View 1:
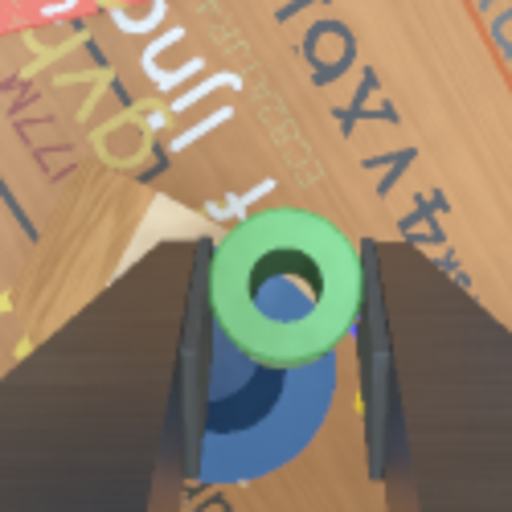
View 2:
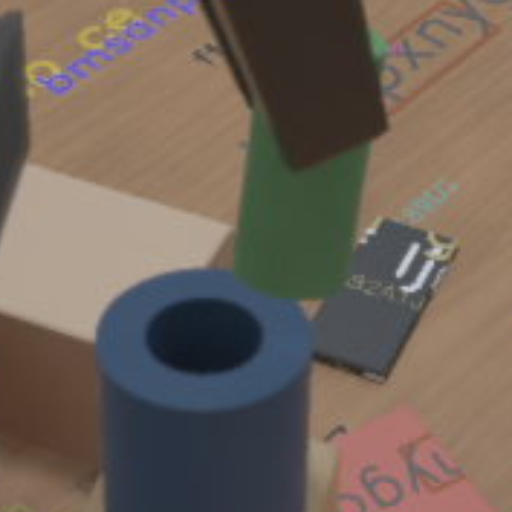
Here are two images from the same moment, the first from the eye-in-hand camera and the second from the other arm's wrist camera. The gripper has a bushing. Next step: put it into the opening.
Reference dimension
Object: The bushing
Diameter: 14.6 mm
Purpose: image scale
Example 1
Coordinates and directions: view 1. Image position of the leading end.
x=285, y=305

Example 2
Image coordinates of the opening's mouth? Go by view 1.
x=224, y=372

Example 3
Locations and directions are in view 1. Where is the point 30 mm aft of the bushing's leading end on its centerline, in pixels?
x=285, y=285

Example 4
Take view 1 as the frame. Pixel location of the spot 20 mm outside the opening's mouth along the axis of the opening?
x=243, y=398

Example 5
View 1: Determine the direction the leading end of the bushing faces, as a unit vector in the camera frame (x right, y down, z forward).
[0.00, 0.01, 1.00]

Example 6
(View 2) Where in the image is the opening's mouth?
x=204, y=335

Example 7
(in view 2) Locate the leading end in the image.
x=289, y=271

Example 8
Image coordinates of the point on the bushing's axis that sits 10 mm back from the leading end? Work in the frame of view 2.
x=300, y=198

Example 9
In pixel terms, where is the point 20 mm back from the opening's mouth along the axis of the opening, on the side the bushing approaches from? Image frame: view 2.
x=203, y=210

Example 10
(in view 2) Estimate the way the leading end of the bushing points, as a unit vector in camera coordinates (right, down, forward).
[-0.14, 0.90, 0.42]

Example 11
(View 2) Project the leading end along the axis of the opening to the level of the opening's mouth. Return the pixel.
x=287, y=351

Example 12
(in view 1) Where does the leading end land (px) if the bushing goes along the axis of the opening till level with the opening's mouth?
x=270, y=295

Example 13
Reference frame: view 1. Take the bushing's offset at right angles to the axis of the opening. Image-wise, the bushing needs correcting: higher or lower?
Lower

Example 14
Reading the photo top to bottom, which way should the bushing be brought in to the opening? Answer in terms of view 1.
Toward the bottom

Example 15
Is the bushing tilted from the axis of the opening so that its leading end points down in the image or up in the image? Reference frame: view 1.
Down

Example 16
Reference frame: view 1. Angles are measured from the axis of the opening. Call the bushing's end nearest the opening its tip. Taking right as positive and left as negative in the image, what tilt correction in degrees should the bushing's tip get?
-8°

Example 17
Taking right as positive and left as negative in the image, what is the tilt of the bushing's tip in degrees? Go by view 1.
8°
